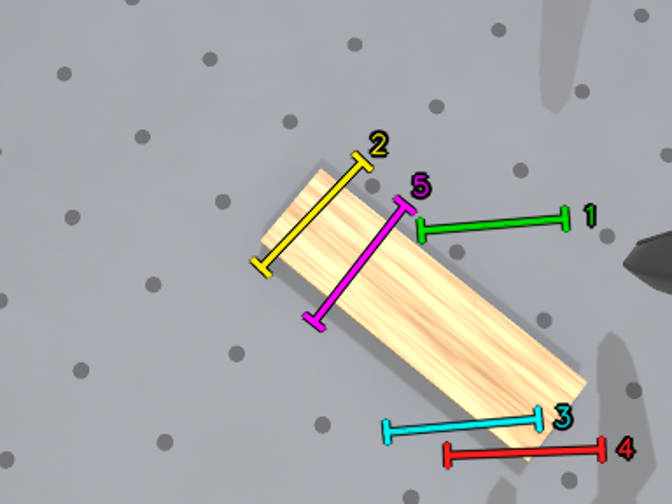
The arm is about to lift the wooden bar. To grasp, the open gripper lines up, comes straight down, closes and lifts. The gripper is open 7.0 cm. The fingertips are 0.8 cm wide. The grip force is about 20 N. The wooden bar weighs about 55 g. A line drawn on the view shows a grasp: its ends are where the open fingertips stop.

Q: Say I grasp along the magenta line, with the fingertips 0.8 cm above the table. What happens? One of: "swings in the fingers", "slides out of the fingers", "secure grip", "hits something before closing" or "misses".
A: secure grip
